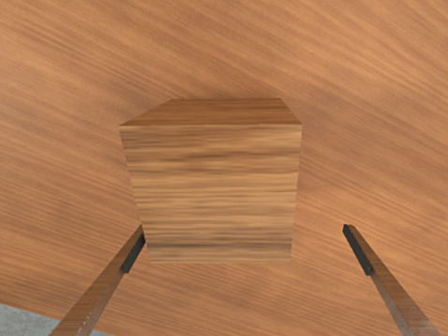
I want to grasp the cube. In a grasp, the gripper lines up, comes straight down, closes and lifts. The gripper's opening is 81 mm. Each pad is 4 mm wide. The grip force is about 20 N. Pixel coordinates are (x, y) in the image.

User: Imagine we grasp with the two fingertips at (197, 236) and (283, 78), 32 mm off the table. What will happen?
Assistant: It's held firmly, and lifts cleanly.
